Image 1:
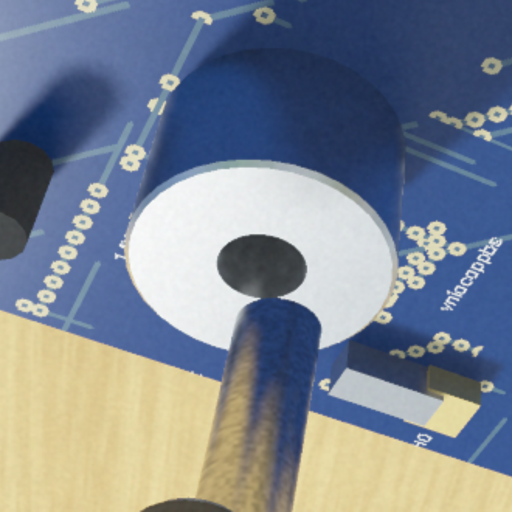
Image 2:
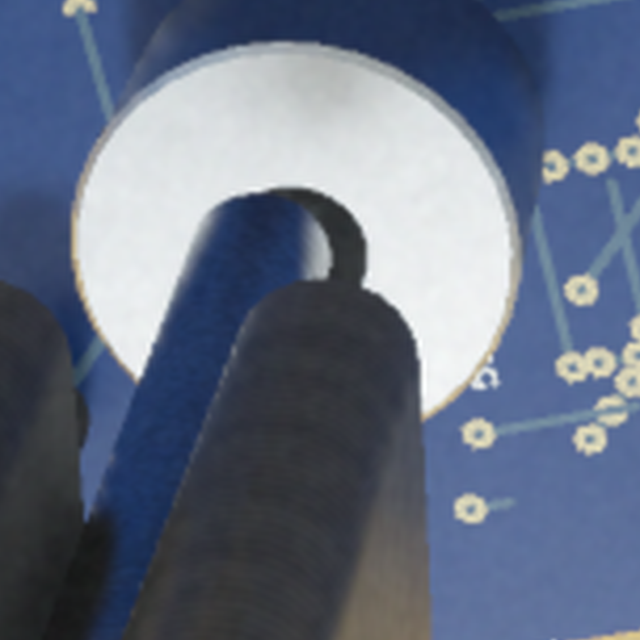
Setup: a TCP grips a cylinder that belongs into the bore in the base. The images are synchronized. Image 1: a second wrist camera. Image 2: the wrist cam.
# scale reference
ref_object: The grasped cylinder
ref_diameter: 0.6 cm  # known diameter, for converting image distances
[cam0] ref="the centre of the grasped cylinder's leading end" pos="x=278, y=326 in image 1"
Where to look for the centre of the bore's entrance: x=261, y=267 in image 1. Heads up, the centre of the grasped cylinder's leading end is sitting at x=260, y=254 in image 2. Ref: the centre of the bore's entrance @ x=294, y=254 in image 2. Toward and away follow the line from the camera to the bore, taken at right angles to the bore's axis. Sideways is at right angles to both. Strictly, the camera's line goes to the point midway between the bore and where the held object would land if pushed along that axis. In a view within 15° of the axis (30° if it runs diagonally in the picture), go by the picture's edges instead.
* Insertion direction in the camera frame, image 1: [-0.04, -0.63, 0.78]
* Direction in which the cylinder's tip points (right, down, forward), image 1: [0.00, -0.66, 0.75]
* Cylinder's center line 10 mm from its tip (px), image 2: x=223, y=366
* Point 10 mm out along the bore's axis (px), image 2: x=260, y=347
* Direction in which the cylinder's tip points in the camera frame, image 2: [-0.02, -0.40, 0.91]
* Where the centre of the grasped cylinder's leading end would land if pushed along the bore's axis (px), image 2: x=292, y=174
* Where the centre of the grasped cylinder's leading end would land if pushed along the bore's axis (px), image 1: x=292, y=237
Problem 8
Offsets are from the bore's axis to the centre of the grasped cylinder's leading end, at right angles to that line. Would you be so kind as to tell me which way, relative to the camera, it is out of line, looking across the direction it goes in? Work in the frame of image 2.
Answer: Toward the camera
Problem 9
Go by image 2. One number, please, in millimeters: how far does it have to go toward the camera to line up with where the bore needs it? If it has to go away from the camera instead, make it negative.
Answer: -3.7 mm
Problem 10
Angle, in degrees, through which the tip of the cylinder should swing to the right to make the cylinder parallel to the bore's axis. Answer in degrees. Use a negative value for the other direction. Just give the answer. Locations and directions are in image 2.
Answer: 1
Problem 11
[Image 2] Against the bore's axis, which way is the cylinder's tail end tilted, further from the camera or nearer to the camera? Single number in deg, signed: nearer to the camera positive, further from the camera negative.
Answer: -3
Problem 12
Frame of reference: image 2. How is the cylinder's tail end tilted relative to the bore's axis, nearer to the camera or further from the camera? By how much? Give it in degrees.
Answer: 3° further
